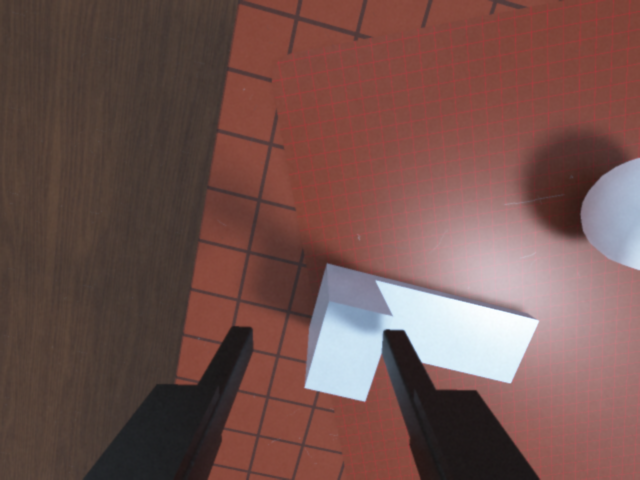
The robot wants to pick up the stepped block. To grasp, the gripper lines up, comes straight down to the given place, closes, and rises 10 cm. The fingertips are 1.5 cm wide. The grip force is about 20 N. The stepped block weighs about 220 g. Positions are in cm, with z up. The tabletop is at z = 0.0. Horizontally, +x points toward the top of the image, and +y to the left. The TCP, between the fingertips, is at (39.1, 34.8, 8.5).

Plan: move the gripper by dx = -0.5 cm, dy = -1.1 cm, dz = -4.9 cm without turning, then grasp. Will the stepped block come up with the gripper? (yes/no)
yes
